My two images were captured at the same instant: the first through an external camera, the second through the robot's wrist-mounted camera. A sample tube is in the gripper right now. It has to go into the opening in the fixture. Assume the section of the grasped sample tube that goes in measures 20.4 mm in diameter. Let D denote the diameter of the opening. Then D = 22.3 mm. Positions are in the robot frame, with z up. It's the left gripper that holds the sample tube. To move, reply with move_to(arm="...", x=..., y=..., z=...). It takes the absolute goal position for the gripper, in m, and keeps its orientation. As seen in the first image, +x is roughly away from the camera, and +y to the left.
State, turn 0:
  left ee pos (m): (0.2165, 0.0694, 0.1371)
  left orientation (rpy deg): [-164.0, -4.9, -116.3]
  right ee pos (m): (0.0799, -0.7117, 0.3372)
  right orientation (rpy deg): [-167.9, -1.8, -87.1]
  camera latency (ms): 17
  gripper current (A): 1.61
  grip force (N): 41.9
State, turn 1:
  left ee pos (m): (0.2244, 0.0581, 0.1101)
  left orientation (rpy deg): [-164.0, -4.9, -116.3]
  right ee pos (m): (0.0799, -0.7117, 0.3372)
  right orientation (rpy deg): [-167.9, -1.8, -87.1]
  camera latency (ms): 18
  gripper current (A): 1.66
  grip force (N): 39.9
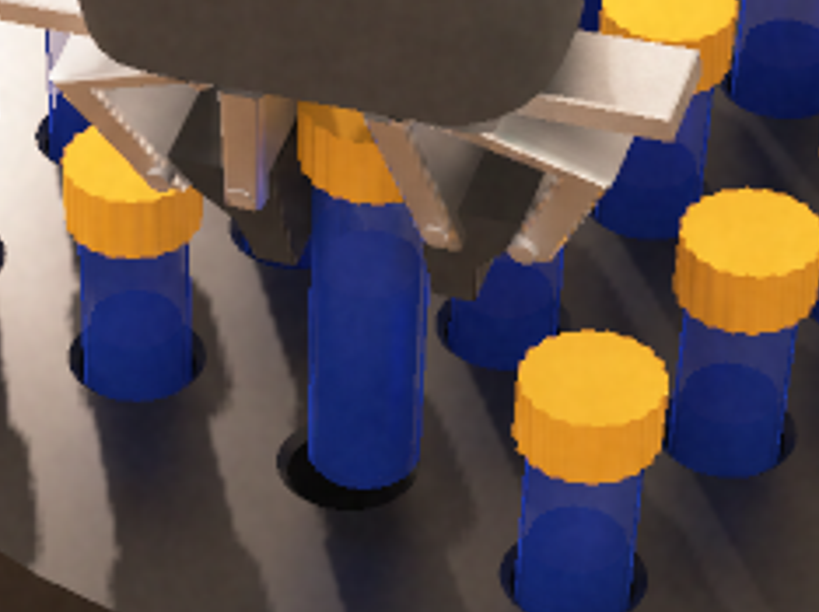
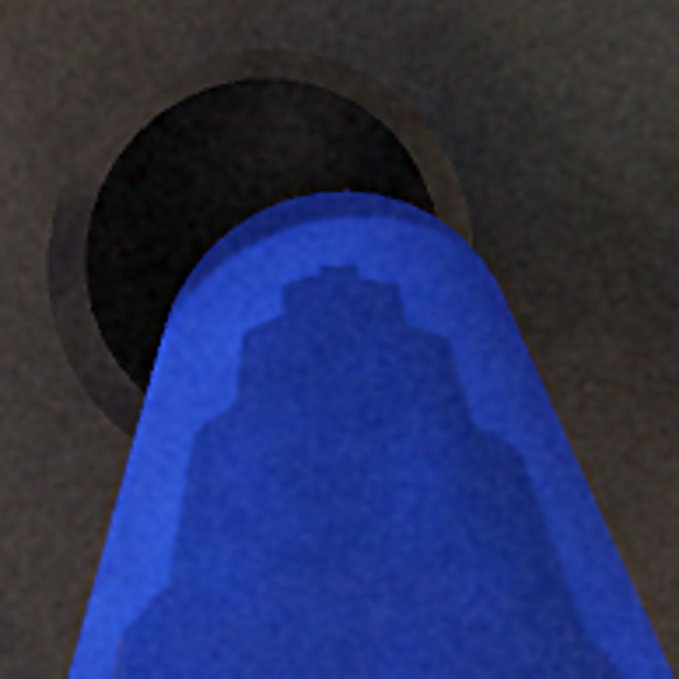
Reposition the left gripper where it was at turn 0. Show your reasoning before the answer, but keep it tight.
Now at (0.2244, 0.0581, 0.1101)
Move by (-0.0079, 0.0113, 0.0270)
x: 0.2244 - 0.0079 = 0.2165
y: 0.0581 + 0.0113 = 0.0694
z: 0.1101 + 0.0270 = 0.1371
Final answer: move_to(arm="left", x=0.2165, y=0.0694, z=0.1371)
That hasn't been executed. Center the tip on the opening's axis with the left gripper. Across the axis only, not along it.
move_to(arm="left", x=0.2305, y=0.0604, z=0.1101)
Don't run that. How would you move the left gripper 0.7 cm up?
move_to(arm="left", x=0.2244, y=0.0581, z=0.1171)
